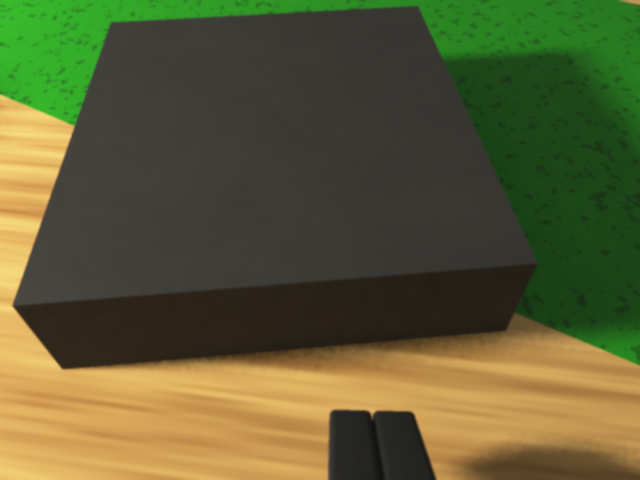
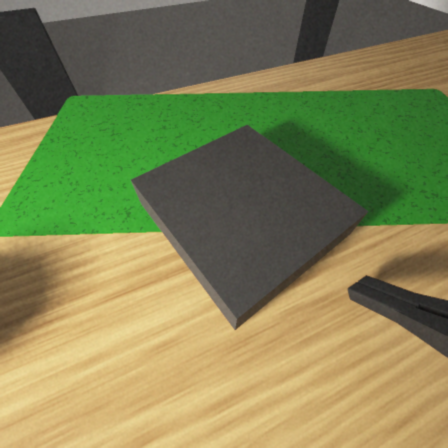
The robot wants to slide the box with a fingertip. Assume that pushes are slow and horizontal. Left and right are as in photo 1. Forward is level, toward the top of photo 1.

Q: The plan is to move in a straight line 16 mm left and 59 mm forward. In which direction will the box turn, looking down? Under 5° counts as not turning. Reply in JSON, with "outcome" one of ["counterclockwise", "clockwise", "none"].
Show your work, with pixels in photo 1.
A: The push goes from (371, 431) to (309, 248).
In photo 1, it goes mostly up.
The center of mass is at (275, 151).
The push's line passes through the center of mass.
Pushing up, through the center of mass, slides it with almost no turn.
Answer: {"outcome": "none"}
